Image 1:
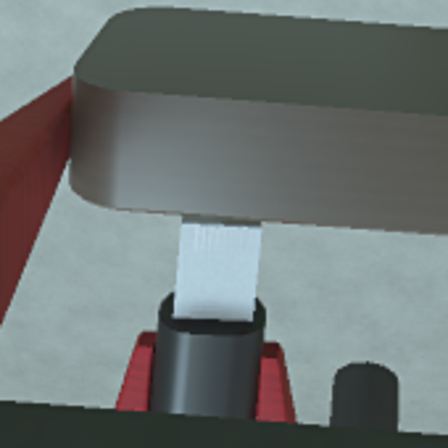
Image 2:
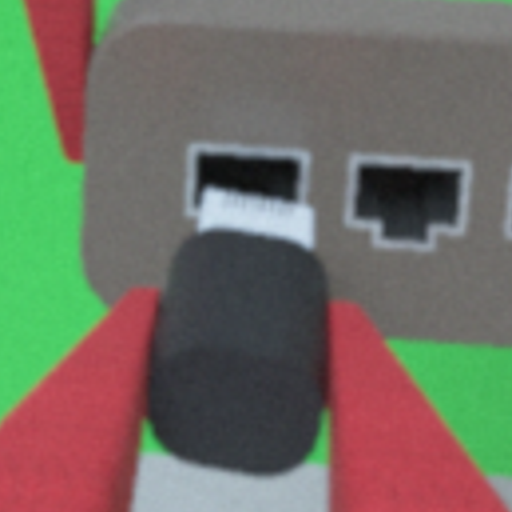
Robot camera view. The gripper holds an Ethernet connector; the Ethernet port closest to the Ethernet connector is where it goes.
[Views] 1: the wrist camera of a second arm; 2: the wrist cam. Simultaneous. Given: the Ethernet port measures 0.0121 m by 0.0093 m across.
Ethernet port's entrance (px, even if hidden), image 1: (218, 157)
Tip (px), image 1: (222, 213)
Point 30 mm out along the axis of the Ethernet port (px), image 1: (206, 349)
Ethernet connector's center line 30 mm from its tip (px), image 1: (204, 400)
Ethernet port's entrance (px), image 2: (247, 183)
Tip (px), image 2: (253, 226)
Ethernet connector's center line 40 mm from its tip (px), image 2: (235, 408)
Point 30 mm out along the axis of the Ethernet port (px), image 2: (242, 298)
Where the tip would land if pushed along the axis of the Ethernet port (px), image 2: (254, 194)
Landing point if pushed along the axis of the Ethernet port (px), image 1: (226, 154)

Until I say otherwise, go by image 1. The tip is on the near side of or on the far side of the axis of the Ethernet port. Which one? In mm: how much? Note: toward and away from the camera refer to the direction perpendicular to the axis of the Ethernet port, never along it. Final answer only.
Far side, 1.2 mm

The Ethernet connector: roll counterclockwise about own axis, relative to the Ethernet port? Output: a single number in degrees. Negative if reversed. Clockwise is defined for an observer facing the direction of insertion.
-6

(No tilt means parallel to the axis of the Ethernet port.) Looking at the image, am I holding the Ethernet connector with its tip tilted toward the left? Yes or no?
No

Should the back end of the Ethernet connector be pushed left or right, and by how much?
Right, 2°

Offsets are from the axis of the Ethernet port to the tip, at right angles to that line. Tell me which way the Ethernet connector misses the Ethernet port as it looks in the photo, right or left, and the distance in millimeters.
Right, 1.1 millimeters
